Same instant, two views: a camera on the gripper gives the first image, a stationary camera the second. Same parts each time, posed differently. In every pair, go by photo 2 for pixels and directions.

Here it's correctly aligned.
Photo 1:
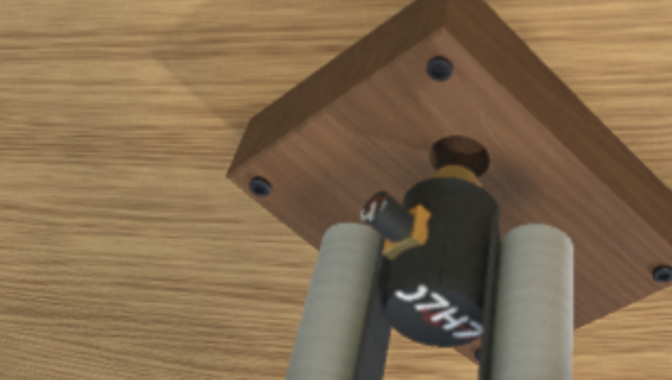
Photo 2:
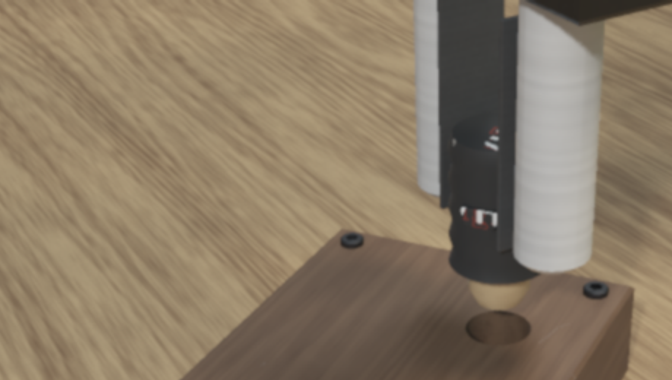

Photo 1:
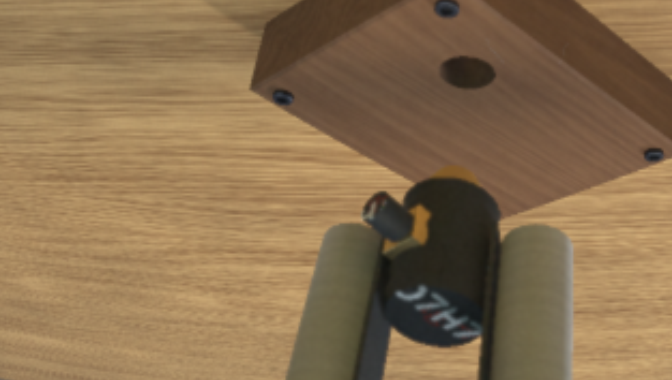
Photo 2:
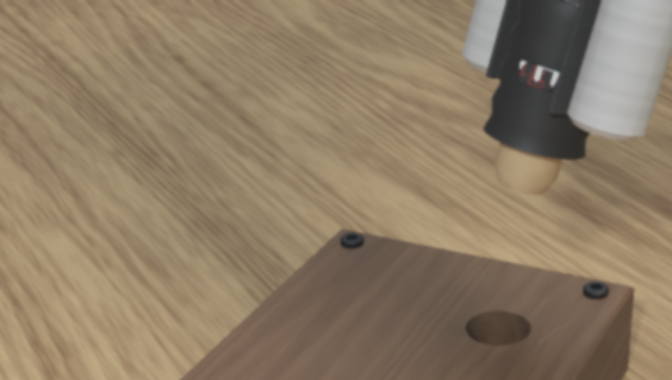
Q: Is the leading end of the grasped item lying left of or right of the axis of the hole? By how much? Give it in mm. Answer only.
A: 3 mm right

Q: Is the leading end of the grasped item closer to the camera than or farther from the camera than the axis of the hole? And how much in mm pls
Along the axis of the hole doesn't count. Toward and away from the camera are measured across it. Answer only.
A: 2 mm farther

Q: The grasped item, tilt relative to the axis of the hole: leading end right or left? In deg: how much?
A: 14.7° left

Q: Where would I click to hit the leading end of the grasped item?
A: (520, 186)

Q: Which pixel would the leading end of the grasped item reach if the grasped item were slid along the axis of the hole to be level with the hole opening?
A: (517, 322)

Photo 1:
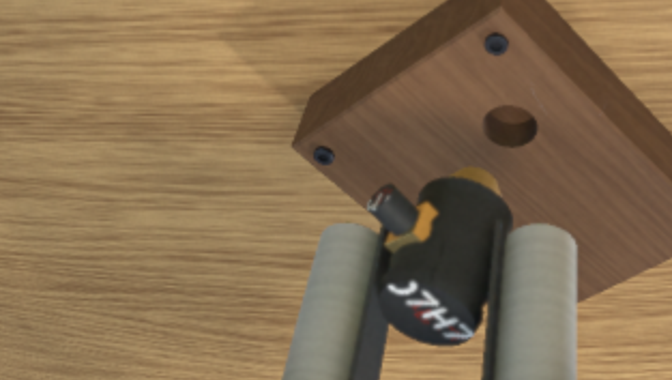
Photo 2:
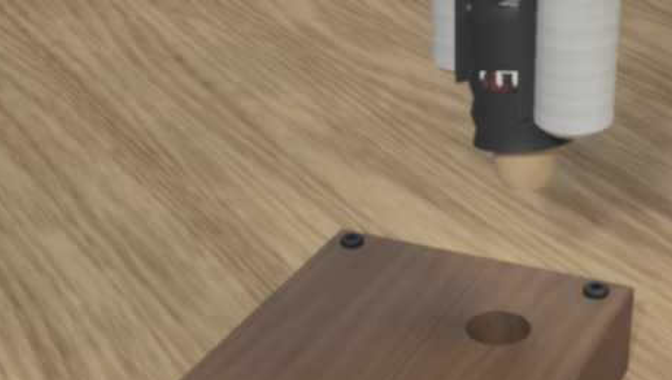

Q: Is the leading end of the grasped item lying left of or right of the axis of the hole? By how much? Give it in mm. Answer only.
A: 4 mm right

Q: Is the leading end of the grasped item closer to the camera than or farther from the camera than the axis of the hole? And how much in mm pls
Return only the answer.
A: 7 mm farther

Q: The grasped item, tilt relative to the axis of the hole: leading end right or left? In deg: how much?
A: 4.6° right

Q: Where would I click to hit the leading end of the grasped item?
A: (526, 183)

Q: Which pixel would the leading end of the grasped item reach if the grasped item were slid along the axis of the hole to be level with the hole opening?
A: (523, 306)

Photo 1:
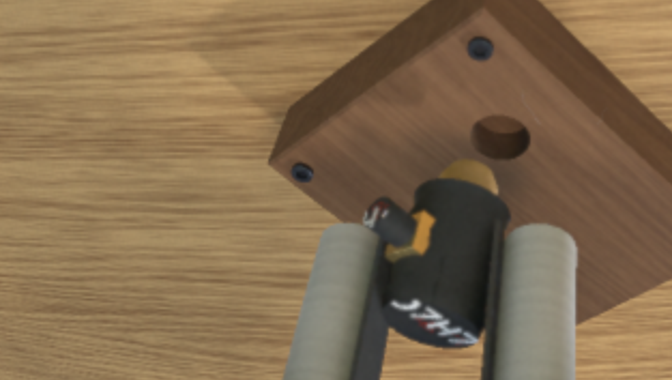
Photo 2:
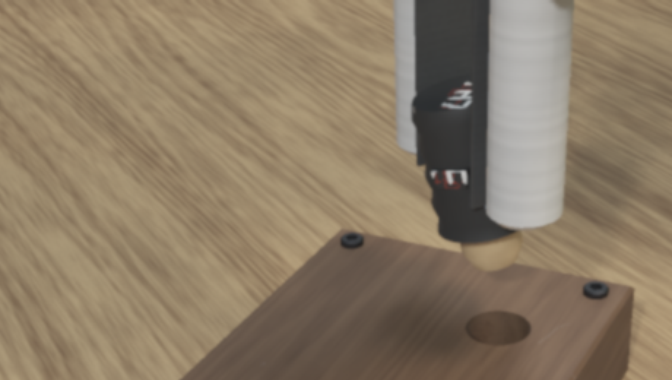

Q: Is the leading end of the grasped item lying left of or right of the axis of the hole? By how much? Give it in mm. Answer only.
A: 1 mm left

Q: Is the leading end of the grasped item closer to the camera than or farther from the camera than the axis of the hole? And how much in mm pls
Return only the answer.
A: 4 mm farther

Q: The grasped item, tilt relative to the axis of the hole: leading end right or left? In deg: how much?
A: 11.6° right

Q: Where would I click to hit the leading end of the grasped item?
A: (495, 260)

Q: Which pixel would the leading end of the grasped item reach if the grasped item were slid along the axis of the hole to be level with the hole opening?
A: (494, 314)

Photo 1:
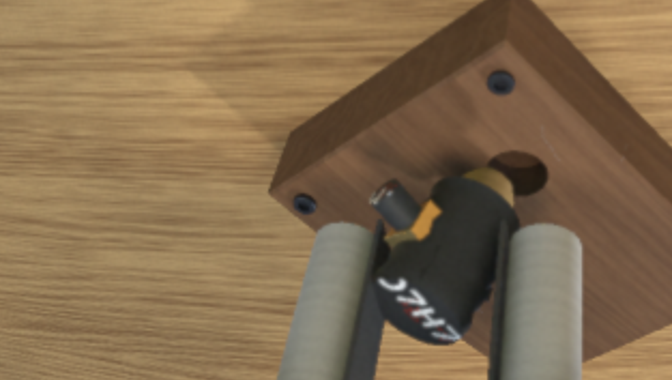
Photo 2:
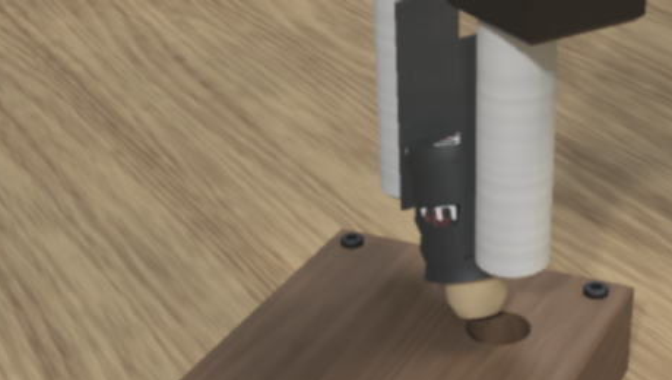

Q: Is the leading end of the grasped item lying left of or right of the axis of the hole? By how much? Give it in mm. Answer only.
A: 3 mm left

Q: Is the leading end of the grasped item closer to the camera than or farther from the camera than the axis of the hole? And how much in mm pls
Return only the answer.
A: 3 mm farther

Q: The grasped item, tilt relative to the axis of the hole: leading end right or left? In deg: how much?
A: 9.7° right

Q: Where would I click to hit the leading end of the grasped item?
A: (479, 311)

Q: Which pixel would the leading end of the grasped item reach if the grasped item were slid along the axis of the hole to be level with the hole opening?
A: (479, 318)

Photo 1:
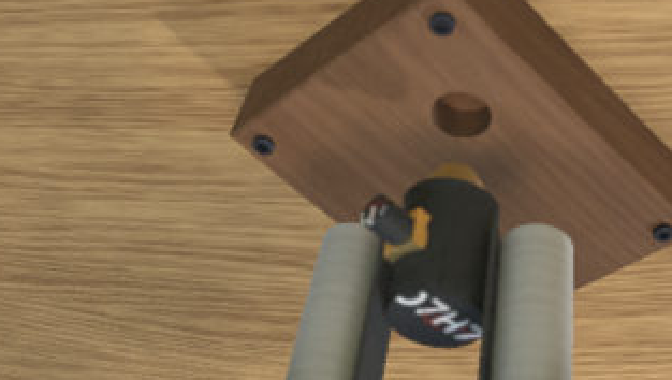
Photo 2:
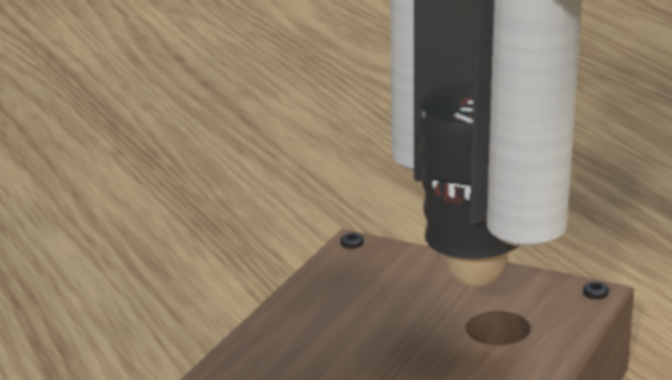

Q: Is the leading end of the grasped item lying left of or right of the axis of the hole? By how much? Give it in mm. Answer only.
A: 4 mm left

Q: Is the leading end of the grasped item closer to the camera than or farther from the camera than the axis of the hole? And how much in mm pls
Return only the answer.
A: 2 mm closer

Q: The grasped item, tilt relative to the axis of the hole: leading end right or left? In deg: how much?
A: 1.8° right

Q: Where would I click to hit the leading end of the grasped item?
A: (477, 273)

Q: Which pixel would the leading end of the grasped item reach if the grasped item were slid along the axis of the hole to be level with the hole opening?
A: (476, 334)
